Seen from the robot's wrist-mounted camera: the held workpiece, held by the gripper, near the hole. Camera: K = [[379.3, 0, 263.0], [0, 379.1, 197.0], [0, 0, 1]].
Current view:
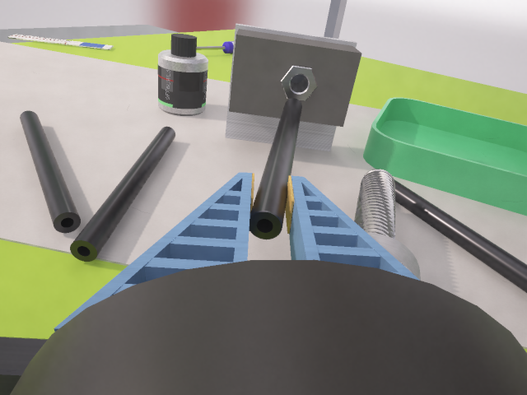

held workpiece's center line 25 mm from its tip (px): (289, 121)
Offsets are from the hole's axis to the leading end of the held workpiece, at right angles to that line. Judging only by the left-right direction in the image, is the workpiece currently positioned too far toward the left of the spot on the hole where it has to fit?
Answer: Yes
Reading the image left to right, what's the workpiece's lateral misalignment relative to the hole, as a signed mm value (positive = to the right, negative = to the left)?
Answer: -6 mm
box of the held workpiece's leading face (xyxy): [284, 98, 302, 115]
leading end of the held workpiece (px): (293, 106)
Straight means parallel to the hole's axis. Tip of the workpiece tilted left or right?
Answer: Right
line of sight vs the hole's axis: 15°
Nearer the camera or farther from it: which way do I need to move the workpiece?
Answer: Nearer the camera.
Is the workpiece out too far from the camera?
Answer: Yes
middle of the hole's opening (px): (299, 84)
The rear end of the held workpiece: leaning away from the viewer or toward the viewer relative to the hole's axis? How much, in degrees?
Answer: 3° toward
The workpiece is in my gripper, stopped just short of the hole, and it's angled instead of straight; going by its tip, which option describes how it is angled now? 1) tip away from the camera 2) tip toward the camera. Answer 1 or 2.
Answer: 1
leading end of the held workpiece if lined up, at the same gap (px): (301, 89)
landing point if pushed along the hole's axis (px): (291, 100)
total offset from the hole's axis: 1.0 cm
